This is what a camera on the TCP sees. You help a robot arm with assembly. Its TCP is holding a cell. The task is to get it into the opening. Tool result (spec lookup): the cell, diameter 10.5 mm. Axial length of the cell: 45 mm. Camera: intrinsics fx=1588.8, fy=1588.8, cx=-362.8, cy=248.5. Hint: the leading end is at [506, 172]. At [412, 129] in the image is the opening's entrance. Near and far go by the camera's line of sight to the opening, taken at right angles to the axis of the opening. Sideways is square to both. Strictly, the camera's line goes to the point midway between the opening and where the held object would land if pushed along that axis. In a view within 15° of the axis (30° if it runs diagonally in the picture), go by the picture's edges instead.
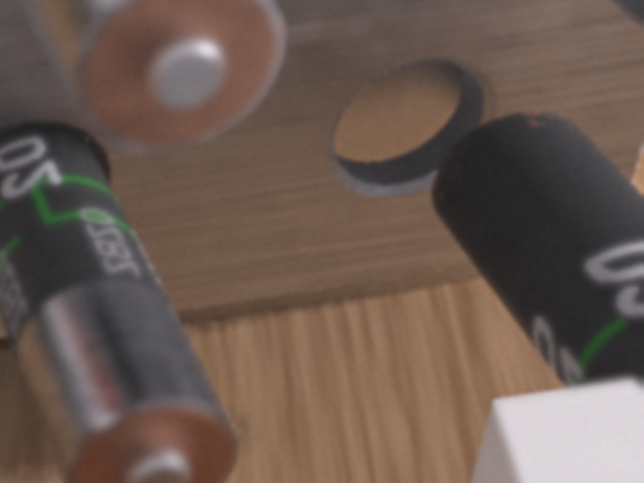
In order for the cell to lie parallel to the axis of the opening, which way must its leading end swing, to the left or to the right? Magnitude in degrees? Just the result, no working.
1° left
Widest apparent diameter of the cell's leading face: 159 px
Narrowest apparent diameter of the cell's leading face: 108 px
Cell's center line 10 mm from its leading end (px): [576, 256]
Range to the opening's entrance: 13.0 cm
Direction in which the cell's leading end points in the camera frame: [-0.01, -0.58, 0.81]
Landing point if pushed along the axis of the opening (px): [460, 119]
